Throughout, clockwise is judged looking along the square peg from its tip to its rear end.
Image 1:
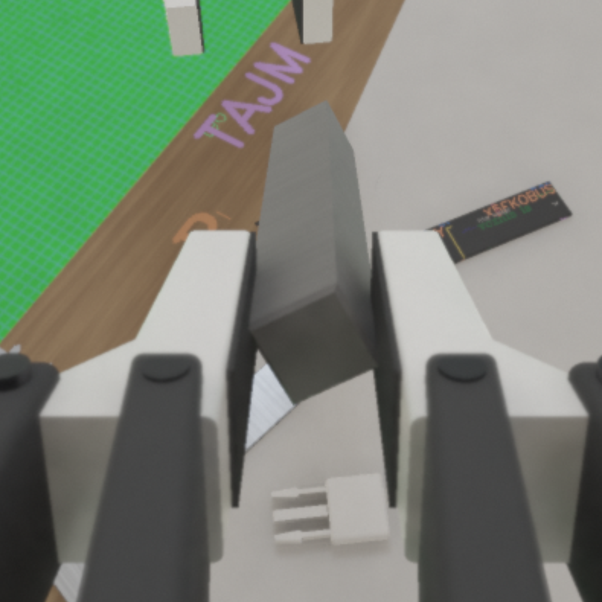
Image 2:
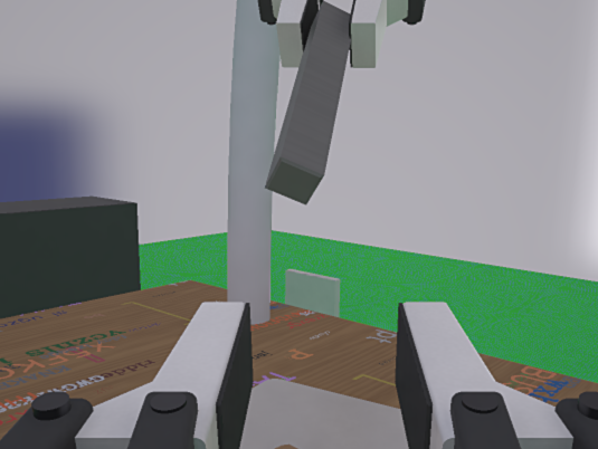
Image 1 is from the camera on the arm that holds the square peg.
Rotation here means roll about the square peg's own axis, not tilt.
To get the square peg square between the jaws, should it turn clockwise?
no
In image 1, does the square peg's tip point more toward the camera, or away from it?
away
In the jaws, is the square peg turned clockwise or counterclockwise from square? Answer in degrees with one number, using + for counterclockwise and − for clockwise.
-28
